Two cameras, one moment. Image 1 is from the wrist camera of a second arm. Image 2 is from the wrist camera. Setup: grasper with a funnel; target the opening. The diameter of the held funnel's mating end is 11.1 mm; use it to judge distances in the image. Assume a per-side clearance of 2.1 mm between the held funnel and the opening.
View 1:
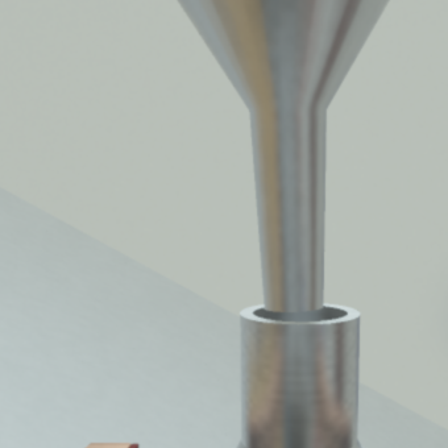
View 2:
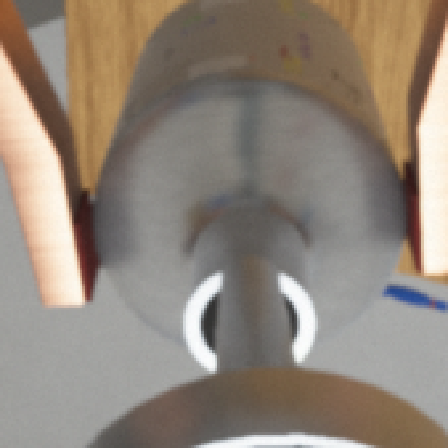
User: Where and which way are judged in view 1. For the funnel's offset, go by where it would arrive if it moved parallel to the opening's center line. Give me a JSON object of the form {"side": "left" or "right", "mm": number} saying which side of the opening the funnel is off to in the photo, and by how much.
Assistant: {"side": "left", "mm": 1}

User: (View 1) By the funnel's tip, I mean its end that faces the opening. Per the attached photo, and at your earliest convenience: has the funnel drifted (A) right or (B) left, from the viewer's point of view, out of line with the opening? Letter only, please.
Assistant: B

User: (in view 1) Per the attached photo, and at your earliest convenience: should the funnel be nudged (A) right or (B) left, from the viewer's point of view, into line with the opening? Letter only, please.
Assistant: A

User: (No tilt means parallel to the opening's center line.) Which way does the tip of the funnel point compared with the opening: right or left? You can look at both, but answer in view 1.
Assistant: Right

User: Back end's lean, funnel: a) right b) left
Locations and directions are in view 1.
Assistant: b

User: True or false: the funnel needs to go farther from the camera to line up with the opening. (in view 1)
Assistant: True

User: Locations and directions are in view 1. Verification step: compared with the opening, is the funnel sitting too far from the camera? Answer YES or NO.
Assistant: NO
